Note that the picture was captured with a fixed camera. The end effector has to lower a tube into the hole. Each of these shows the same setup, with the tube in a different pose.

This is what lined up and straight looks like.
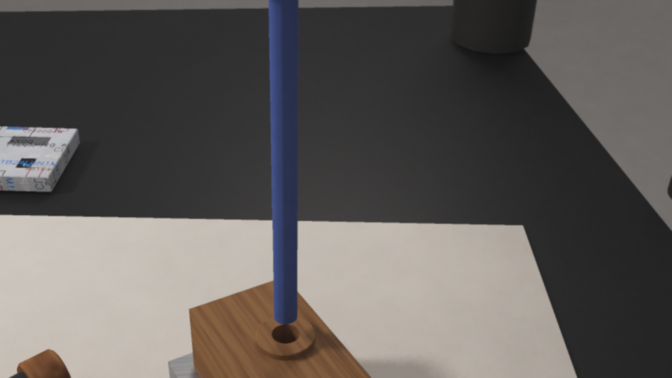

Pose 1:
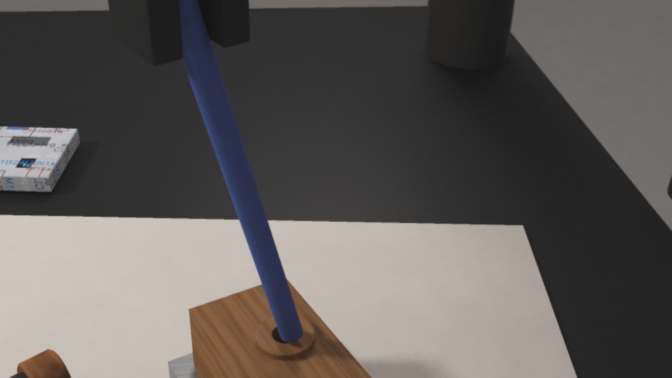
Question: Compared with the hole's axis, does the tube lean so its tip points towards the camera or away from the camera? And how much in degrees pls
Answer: Away, 9 deg
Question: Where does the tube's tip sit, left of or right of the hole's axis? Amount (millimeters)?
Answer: Right, 2.3 mm
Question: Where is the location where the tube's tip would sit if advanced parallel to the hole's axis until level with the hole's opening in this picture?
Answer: (291,339)
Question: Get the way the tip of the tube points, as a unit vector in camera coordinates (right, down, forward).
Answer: [0.17, 0.73, 0.66]

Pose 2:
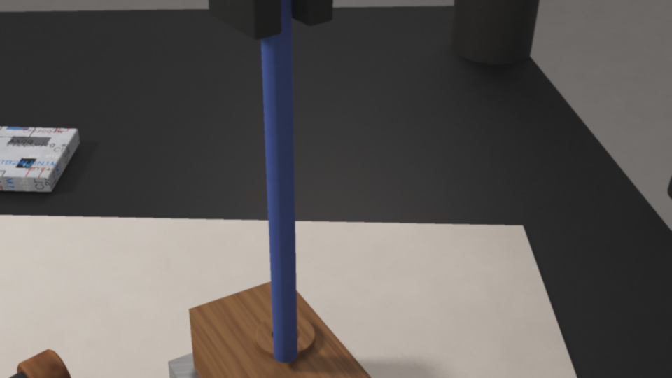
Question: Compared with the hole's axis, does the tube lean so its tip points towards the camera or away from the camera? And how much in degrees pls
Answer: Away, 1 deg
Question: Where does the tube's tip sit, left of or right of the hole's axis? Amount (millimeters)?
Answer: Left, 0.1 mm
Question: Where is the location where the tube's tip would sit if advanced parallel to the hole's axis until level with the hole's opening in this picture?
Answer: (285,356)
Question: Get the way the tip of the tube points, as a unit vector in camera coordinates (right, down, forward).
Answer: [-0.01, 0.84, 0.55]

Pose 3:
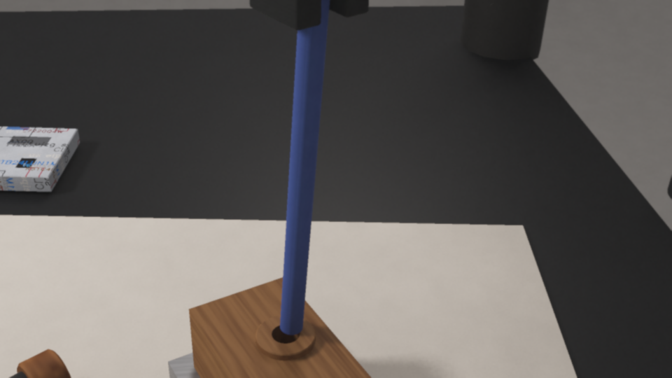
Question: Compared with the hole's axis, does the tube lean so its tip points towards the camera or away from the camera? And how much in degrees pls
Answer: Away, 3 deg
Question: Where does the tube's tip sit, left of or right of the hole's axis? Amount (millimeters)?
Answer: Right, 2.2 mm
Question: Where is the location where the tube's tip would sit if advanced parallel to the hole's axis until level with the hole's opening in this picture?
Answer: (291,327)
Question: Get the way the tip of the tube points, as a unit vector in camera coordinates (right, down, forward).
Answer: [-0.08, 0.81, 0.58]

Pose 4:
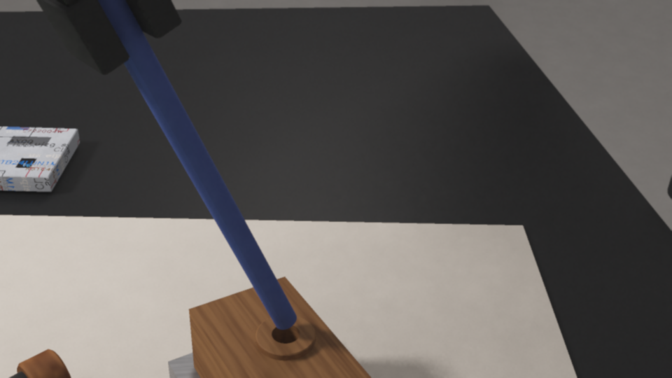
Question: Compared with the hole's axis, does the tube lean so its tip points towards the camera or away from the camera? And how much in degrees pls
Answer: Away, 9 deg
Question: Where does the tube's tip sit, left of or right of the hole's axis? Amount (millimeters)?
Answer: Right, 0.1 mm
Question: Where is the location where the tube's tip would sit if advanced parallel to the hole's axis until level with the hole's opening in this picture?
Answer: (285,331)
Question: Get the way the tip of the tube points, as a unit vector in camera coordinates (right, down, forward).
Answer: [0.30, 0.70, 0.65]

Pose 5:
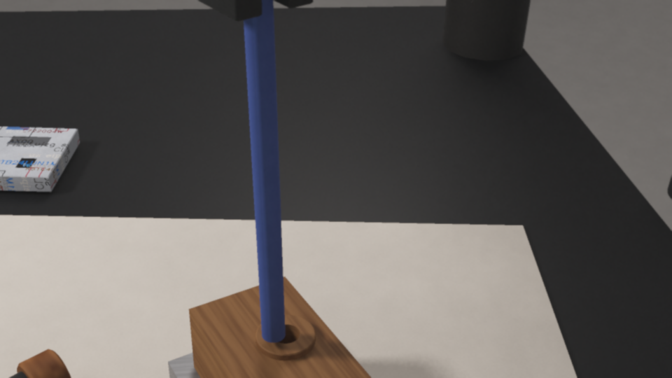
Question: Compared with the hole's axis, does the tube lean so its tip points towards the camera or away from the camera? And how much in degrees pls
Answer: Away, 1 deg
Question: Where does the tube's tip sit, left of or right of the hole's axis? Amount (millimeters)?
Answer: Left, 4.7 mm
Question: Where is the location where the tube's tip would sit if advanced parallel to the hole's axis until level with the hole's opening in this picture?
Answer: (273,341)
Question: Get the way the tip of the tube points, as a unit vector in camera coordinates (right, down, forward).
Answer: [-0.01, 0.84, 0.55]
